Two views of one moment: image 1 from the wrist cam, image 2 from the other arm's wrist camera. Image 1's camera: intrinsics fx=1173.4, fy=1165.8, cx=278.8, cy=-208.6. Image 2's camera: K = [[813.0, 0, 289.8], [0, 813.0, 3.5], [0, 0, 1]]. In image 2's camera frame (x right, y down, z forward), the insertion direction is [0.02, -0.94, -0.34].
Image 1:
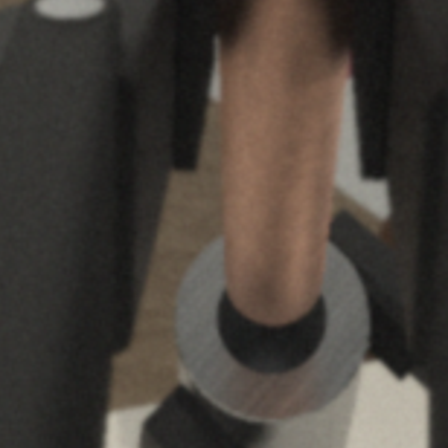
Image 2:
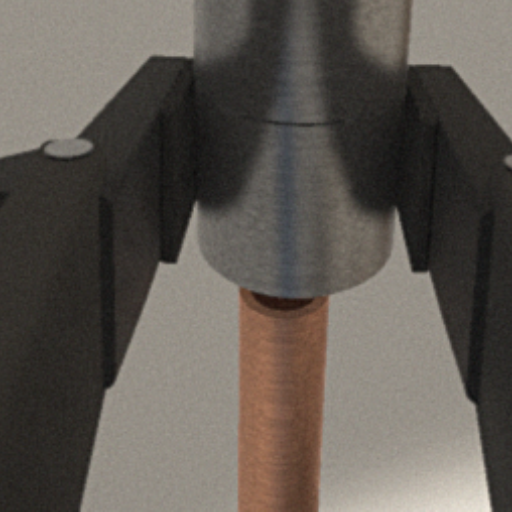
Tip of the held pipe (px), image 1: (273, 274)
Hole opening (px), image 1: (271, 316)
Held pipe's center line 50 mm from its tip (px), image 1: (281, 104)
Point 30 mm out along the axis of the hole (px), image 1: (275, 232)
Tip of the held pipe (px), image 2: (284, 287)
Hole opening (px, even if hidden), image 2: (295, 233)
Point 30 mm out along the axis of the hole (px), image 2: (290, 384)
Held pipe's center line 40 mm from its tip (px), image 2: (279, 471)
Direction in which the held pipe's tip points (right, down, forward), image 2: [0.02, -0.94, -0.34]
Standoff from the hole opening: 11.2 mm
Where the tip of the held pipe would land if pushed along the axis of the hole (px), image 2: (286, 228)
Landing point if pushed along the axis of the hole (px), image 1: (272, 303)
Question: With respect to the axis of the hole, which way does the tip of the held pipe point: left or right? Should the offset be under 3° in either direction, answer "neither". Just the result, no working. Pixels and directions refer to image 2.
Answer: neither
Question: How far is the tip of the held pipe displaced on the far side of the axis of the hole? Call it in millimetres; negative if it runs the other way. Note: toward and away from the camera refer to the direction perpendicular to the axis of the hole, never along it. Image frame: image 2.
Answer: 1.2
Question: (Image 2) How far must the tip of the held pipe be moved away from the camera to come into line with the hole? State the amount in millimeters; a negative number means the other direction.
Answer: -1.2
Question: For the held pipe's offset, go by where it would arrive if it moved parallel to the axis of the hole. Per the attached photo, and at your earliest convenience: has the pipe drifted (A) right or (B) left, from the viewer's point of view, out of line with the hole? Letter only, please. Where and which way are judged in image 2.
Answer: B
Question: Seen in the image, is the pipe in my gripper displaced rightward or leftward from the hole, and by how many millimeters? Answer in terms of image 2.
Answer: Leftward, 1.5 mm
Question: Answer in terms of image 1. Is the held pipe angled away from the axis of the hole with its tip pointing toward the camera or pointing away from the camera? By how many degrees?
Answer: 0.0°
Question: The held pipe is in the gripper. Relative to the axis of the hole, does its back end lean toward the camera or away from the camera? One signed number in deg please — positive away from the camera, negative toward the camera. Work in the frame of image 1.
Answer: 0.0
